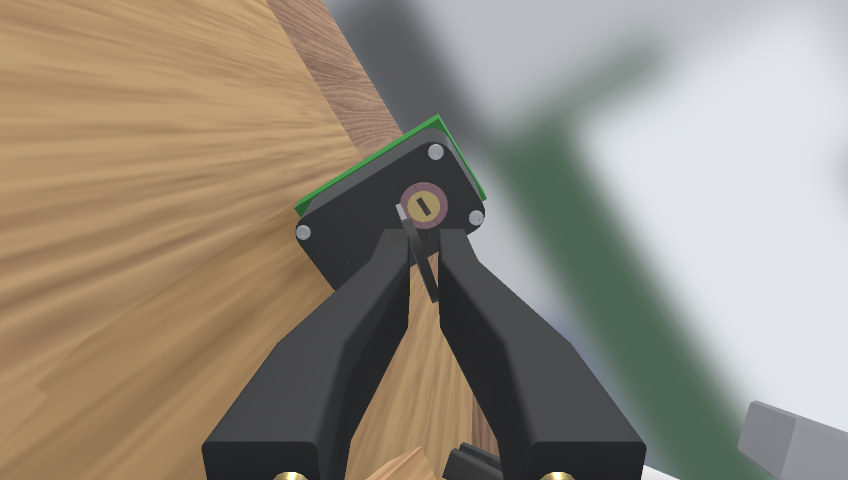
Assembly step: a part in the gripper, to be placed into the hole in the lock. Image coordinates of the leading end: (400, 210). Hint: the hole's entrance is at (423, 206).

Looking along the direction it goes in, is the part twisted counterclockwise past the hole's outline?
No.
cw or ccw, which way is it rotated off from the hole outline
cw
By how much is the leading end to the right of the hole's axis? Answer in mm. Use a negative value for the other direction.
-9.4
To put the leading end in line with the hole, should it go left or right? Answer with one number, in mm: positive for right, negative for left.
9.4
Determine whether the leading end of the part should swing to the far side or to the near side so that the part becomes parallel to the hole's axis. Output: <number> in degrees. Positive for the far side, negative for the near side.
2.1
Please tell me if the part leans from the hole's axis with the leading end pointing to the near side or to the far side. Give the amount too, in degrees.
near side, 2.1°
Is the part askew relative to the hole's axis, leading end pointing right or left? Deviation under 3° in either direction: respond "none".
left
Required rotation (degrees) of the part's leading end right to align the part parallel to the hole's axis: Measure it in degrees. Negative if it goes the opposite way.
11.2
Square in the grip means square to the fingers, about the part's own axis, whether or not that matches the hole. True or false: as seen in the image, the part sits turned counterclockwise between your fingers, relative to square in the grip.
True
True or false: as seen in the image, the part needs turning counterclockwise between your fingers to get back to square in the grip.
False
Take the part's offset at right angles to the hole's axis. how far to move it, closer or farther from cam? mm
farther, 6.6 mm
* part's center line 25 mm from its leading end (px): (411, 237)
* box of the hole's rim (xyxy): [415, 196, 431, 216]
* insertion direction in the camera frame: [0.00, -0.37, 0.93]
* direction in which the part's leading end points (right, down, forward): [-0.19, -0.40, 0.89]
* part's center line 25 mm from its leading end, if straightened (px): (396, 234)
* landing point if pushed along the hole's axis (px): (402, 190)
